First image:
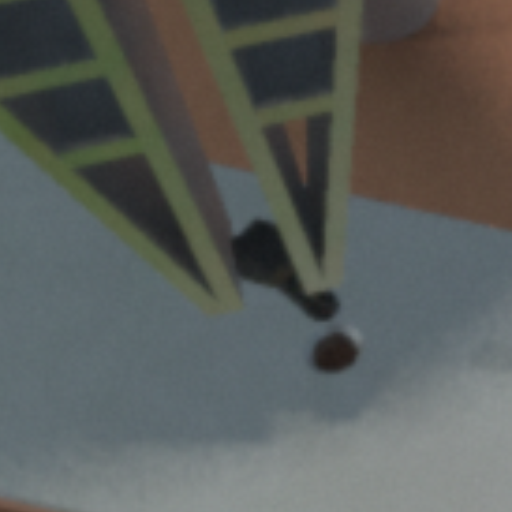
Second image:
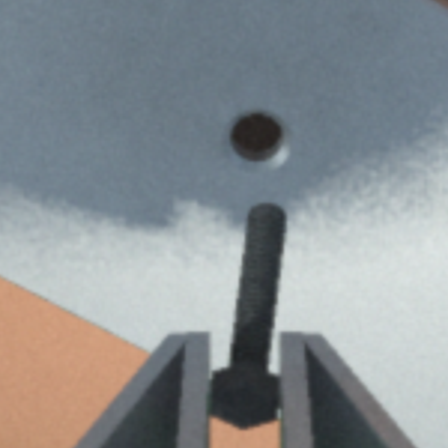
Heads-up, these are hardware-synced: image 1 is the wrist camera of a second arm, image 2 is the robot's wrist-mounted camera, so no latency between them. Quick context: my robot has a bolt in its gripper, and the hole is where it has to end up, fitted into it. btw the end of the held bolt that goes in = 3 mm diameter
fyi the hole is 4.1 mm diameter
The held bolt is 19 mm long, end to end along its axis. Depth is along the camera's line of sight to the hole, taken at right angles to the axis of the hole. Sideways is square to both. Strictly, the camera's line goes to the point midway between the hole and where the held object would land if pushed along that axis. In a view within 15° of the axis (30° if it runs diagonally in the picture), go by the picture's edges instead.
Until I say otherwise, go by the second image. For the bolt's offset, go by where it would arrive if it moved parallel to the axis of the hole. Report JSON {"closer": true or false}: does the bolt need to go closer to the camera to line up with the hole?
{"closer": true}

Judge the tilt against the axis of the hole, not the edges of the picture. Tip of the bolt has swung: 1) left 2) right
2

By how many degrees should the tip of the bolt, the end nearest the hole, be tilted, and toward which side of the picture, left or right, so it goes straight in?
6.0° to the left

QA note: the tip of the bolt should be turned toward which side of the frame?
Left

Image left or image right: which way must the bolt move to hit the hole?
Image left

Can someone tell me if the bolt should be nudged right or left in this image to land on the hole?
It should be nudged left.

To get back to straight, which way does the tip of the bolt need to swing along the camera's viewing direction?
Away from the camera

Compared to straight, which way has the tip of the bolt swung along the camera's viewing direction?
Toward the camera

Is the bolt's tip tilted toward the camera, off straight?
Yes.
